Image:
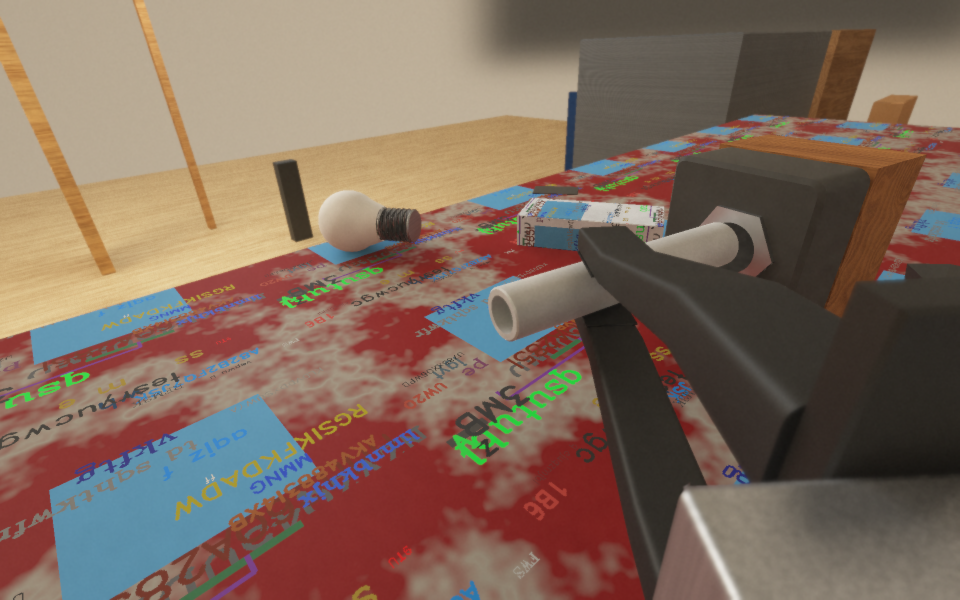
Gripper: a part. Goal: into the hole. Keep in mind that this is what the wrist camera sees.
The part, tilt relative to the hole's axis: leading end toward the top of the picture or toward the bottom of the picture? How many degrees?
0°
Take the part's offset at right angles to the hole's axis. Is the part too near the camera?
No
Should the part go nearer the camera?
Yes
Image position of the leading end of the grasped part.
(717, 243)
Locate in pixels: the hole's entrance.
(728, 248)
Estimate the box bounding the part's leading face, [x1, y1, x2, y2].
[698, 222, 738, 265]
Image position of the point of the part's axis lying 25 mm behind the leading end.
(676, 257)
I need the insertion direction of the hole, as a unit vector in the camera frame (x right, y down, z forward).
[0.87, -0.26, 0.42]
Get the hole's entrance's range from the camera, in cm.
21.4 cm
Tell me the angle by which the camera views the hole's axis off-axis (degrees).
36
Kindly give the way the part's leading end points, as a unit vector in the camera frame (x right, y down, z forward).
[0.87, -0.26, 0.42]
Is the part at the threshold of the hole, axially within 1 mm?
yes
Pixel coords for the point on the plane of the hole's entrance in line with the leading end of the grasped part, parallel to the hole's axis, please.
(718, 243)
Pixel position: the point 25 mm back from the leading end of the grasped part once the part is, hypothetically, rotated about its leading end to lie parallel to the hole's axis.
(676, 257)
